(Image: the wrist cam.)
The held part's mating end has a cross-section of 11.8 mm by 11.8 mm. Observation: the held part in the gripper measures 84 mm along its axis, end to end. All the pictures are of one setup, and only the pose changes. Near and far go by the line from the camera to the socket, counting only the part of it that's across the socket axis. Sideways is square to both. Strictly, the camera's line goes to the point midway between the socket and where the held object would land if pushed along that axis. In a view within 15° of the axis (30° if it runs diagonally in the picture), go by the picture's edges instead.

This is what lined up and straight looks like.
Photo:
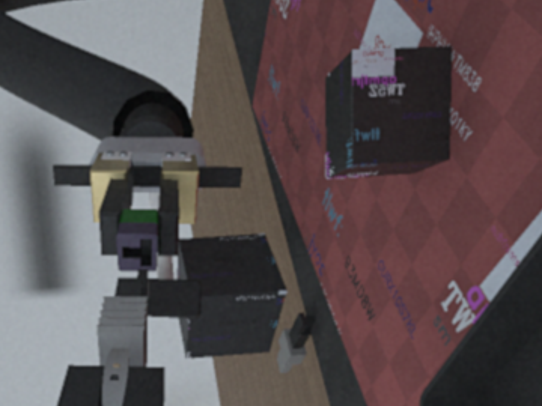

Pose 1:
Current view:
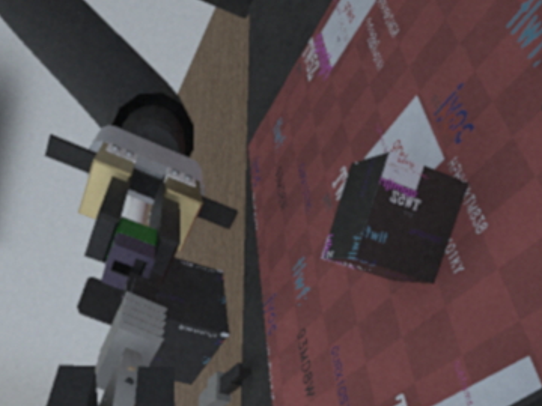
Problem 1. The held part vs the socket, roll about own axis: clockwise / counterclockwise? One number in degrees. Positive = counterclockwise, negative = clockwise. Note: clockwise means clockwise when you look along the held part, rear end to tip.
-3
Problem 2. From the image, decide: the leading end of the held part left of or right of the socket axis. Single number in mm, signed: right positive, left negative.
7
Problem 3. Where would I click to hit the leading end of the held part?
[142, 281]
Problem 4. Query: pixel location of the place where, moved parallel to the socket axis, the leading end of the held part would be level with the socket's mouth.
[143, 273]

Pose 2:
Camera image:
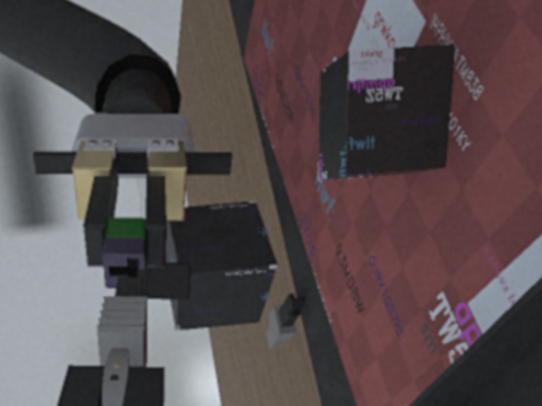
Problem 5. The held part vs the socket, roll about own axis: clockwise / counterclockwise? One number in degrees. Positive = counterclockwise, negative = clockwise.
0
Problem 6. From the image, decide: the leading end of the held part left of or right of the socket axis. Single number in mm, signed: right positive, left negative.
4
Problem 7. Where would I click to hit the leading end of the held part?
[133, 281]
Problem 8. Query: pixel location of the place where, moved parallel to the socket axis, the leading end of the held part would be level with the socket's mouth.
[134, 257]

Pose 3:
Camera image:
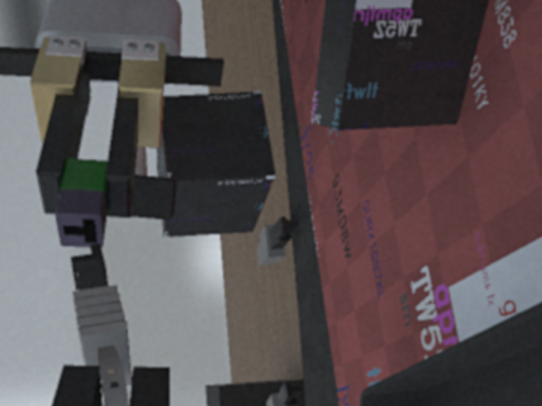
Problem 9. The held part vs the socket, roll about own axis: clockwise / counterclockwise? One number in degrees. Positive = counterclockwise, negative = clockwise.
2
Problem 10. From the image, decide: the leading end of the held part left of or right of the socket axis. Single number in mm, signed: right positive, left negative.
4
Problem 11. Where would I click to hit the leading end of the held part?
[86, 258]
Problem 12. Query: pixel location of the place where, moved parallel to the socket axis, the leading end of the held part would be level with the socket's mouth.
[90, 232]

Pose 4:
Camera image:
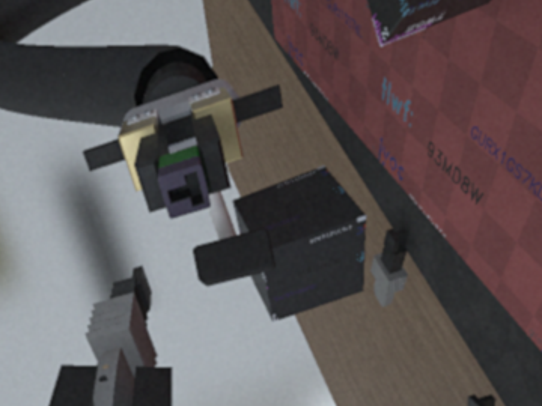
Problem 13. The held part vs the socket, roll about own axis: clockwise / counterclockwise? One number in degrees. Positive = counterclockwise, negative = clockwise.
0
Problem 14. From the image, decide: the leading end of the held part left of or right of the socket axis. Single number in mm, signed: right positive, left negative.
-19
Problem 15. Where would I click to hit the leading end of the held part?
[133, 281]
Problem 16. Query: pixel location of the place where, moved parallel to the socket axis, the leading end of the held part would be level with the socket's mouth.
[136, 258]

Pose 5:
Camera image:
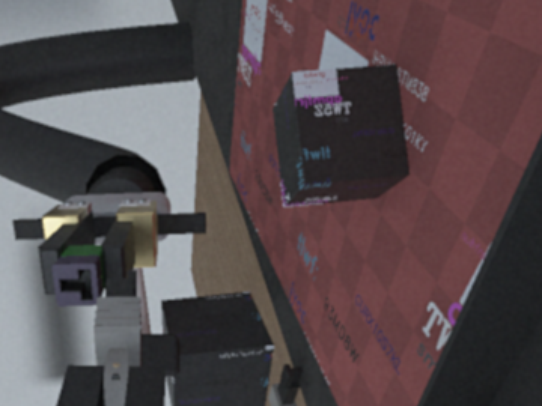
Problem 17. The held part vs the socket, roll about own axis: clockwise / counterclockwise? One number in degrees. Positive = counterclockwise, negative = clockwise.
-3
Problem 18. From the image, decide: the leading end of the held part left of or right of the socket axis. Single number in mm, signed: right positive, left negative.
16
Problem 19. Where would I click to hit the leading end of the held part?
[122, 283]
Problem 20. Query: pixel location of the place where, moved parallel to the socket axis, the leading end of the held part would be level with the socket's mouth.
[122, 281]

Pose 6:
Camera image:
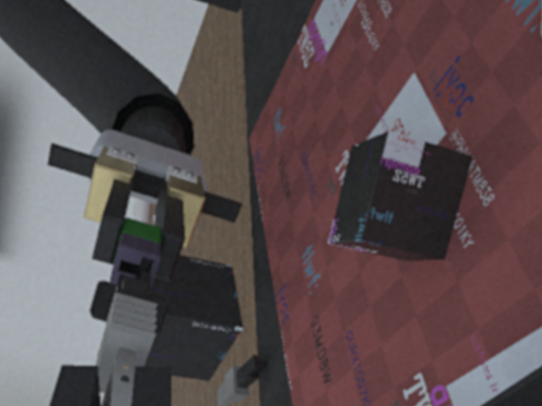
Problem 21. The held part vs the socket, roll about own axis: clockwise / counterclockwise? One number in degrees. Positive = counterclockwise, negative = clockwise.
0
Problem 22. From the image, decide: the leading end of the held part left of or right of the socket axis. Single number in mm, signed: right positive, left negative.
0
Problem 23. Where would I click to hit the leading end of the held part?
[132, 281]
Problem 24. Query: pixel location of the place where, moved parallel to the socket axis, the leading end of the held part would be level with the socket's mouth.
[134, 270]

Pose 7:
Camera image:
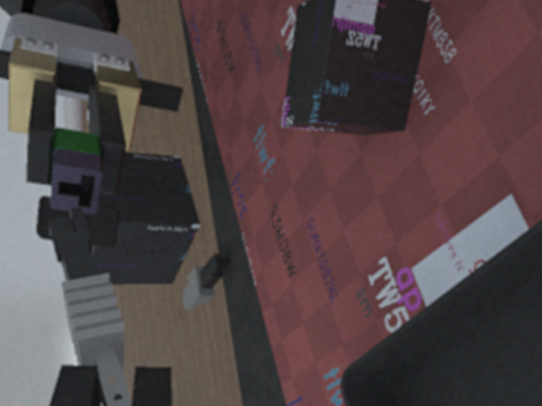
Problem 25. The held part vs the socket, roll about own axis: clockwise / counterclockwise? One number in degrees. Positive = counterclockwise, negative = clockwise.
12
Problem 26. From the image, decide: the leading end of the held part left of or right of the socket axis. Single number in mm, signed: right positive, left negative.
-4
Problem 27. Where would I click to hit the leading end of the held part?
[65, 221]
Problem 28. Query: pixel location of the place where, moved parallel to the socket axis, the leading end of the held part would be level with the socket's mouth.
[65, 194]
